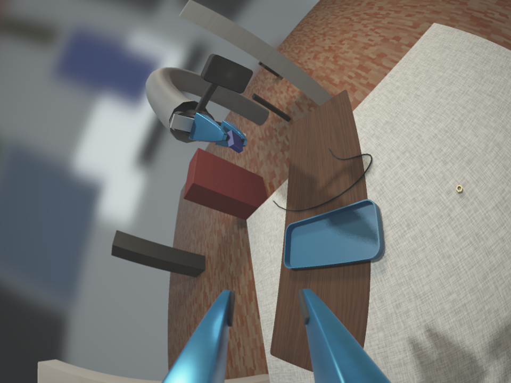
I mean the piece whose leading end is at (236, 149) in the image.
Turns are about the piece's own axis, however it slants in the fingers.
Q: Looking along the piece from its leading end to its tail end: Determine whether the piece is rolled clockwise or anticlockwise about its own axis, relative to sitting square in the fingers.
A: Clockwise
